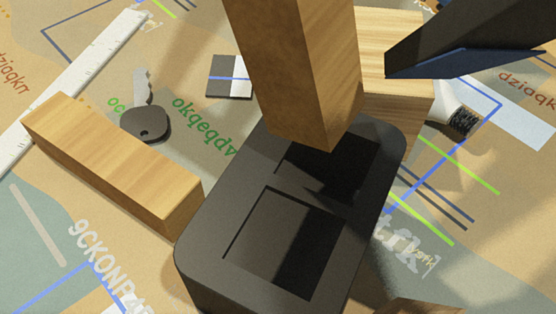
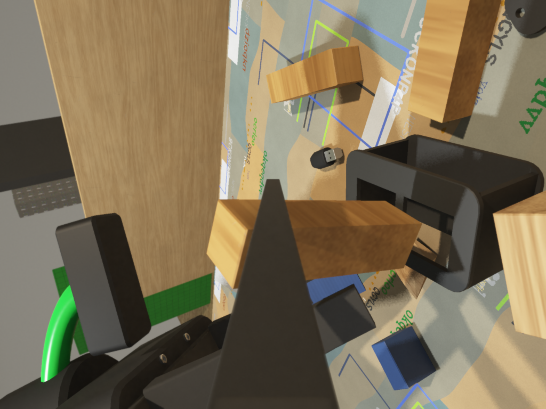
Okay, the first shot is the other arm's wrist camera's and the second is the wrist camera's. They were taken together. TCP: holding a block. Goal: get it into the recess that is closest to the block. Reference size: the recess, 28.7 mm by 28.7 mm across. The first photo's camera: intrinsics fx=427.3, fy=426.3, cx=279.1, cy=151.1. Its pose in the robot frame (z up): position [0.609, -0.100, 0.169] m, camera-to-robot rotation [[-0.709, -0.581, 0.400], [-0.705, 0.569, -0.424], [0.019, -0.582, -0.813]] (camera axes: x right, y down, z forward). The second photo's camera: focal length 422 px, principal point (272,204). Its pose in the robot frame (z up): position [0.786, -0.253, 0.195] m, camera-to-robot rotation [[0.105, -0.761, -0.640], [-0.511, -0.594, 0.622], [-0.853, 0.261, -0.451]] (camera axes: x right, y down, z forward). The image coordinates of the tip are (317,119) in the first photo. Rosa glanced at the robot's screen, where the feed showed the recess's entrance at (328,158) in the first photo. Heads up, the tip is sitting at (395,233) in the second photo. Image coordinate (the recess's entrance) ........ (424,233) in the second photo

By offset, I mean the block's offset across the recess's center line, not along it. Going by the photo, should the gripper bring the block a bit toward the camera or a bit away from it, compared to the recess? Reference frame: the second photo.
A bit away from the camera, 2.8 mm.
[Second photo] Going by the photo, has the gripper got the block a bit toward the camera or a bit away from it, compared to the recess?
A bit toward the camera, 2.8 mm.
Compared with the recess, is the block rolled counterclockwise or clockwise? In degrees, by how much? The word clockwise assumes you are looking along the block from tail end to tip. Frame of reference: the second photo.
7° clockwise
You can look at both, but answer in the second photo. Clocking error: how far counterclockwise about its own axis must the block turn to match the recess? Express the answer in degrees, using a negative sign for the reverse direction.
7
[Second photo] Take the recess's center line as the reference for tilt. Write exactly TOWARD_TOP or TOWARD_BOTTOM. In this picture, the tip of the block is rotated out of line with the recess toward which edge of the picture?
TOWARD_BOTTOM
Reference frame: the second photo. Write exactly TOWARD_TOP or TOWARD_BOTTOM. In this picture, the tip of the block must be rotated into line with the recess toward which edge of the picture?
TOWARD_TOP
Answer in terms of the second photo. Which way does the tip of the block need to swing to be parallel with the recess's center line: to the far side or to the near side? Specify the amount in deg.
11° to the near side
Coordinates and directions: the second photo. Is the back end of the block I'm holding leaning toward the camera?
Yes.
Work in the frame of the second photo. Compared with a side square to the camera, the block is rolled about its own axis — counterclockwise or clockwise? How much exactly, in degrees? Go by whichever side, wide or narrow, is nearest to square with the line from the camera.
31° clockwise
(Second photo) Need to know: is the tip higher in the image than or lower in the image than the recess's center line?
higher
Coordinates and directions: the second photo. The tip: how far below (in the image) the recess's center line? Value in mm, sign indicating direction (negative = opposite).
-5.0
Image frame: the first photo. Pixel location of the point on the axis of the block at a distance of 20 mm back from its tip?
(305,68)
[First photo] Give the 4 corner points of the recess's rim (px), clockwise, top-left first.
(307,115), (380,144), (352,207), (272,173)
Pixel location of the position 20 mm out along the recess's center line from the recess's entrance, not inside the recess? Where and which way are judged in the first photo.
(335,121)
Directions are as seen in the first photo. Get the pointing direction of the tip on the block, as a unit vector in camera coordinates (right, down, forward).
[0.23, 0.67, 0.71]
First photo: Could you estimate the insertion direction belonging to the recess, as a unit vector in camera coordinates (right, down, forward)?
[-0.02, 0.58, 0.81]
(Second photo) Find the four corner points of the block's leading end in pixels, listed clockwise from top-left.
(386,202), (421,223), (404,266), (371,242)
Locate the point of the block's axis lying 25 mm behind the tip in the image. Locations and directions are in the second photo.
(354,235)
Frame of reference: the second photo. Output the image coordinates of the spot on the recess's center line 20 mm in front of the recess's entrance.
(394,246)
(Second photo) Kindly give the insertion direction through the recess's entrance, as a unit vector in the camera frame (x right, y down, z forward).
[0.85, -0.26, 0.45]
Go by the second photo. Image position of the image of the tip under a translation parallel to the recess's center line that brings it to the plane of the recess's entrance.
(424,222)
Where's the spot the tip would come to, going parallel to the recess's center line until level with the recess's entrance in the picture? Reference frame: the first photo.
(312,154)
